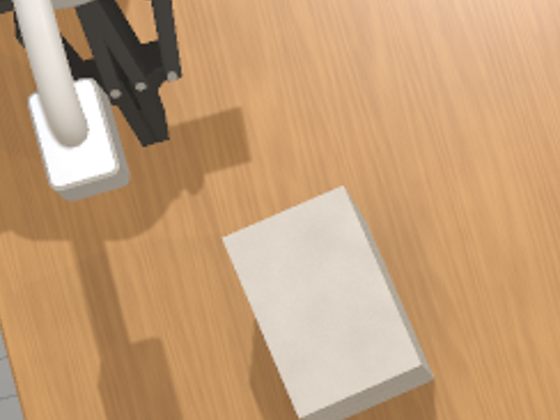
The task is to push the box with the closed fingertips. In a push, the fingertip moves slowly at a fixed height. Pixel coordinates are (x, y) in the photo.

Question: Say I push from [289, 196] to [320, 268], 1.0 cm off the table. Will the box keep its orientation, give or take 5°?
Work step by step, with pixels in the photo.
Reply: In the photo, it goes mostly down.
The center of mass is at [334, 312]. Projected to the push's height, it's at [344, 321].
The push's line passes through the center of mass.
Pushing down, through the center of mass, slides it with almost no turn.
Answer: Yes
